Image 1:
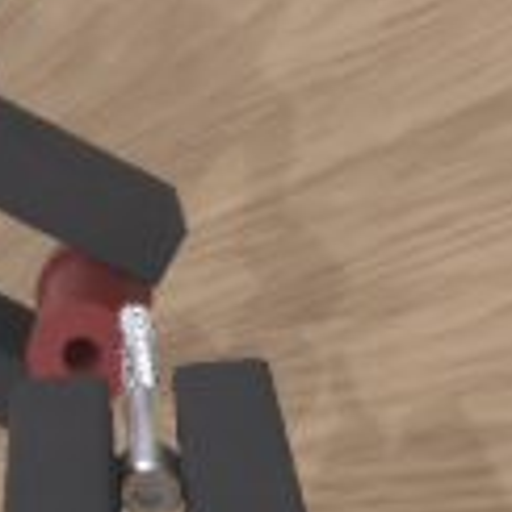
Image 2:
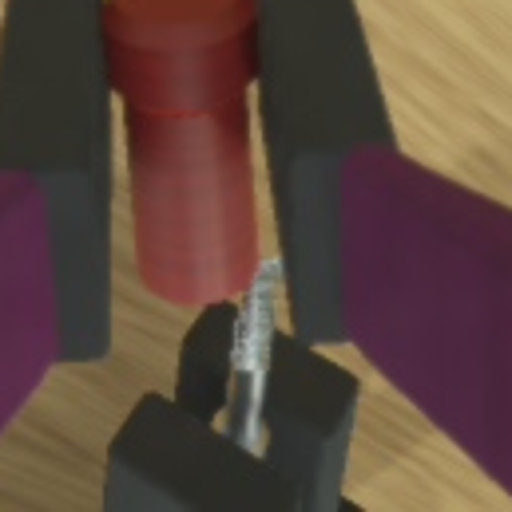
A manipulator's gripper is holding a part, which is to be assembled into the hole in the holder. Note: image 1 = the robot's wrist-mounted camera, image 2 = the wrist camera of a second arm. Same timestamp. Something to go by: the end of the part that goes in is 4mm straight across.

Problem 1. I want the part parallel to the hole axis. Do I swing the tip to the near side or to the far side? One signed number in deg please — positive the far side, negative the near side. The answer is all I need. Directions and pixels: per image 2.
10

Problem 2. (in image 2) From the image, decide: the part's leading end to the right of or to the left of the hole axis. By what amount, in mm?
7.1 mm right

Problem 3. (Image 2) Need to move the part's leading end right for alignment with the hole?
No

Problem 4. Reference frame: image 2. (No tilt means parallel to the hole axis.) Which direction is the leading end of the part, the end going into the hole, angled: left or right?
right

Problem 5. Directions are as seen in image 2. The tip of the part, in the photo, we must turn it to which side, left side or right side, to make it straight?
left

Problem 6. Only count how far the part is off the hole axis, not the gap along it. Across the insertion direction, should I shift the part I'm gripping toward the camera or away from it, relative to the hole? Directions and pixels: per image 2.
I should shift it toward the camera.
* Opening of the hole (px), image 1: [81, 356]
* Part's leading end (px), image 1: [135, 319]
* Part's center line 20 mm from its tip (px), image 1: [144, 424]
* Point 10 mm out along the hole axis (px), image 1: [74, 388]
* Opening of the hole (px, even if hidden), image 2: [197, 259]
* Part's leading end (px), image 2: [266, 245]
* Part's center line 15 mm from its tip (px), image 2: [251, 351]
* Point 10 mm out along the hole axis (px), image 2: [204, 347]
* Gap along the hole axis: 1.4 mm
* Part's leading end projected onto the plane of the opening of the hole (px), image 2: [265, 232]
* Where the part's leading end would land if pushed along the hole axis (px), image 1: [136, 315]

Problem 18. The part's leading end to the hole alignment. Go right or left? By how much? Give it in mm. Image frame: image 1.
5.4 mm left

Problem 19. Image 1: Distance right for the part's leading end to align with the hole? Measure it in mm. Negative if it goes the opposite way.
-5.4
